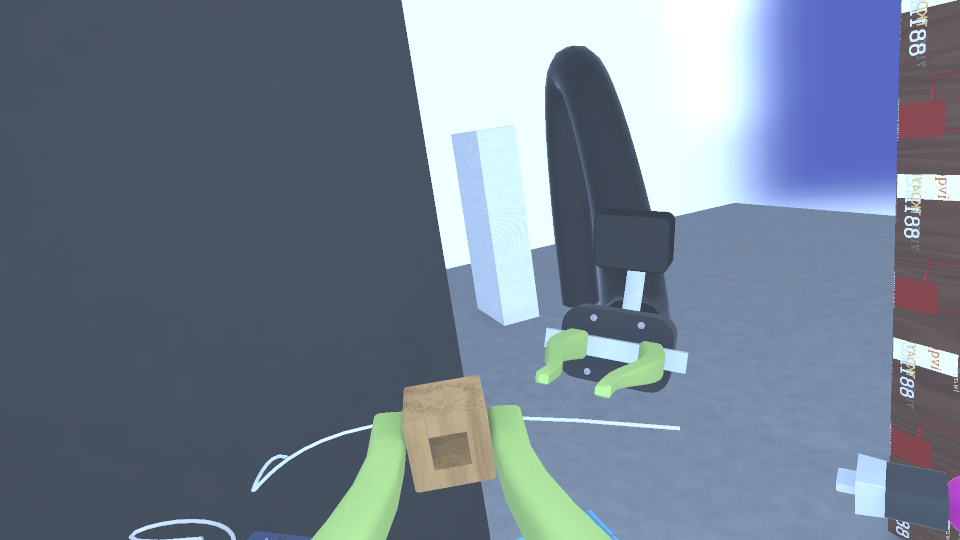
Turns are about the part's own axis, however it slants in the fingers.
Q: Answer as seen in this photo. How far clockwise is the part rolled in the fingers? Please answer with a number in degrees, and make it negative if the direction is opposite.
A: -7
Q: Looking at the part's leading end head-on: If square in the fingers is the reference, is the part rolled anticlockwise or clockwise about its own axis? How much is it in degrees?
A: 7 deg clockwise
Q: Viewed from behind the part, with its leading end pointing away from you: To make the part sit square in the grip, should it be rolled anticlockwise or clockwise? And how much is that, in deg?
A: 7 deg clockwise
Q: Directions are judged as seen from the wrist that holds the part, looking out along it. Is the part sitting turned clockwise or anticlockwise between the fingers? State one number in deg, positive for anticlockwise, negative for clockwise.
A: 7
